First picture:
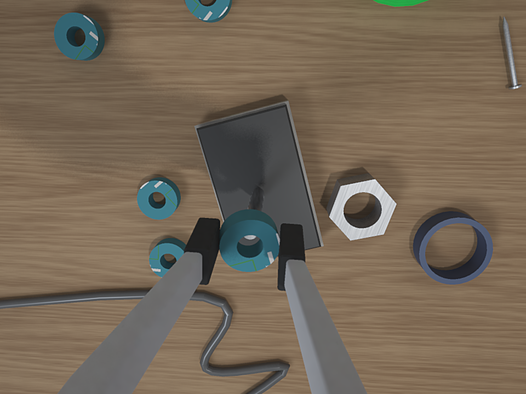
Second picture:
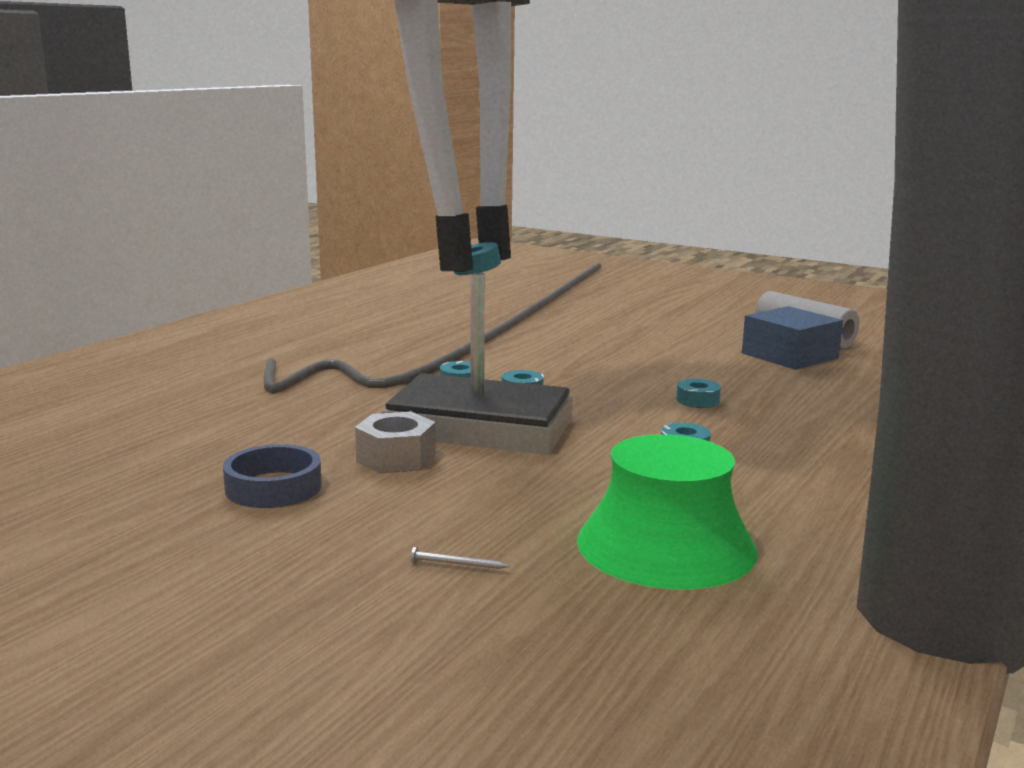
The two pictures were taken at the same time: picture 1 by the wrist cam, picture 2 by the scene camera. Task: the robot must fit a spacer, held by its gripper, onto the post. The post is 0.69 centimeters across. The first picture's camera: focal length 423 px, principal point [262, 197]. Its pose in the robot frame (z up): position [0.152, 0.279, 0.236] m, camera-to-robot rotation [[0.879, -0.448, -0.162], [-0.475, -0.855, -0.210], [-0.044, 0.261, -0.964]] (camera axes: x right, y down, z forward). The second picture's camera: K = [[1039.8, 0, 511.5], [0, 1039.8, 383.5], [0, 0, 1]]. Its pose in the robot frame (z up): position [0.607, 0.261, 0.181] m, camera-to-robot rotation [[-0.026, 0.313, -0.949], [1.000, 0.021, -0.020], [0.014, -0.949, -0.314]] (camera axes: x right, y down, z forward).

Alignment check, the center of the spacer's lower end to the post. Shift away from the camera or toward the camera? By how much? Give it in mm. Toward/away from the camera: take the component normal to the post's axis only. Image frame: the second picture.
Toward, 0.6 mm
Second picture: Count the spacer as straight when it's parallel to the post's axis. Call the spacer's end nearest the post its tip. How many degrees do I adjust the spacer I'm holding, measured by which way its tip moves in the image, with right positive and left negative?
-13°
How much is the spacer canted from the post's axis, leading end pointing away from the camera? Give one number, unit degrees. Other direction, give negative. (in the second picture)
2
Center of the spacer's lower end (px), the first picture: [248, 234]
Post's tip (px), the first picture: [250, 231]
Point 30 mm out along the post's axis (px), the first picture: [243, 261]
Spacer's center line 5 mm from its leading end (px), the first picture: [249, 241]
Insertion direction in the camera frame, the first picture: [0.04, -0.26, 0.96]
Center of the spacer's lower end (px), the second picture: [477, 267]
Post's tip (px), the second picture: [477, 273]
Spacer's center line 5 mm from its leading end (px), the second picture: [475, 257]
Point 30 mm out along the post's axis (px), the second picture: [477, 211]
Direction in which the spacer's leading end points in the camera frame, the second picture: [0.21, 0.92, 0.34]
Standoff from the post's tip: 2.8 mm
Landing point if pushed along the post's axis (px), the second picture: [477, 273]
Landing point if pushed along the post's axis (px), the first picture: [248, 232]
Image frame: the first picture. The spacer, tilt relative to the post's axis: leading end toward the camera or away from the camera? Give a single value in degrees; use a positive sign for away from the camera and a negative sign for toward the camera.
-8
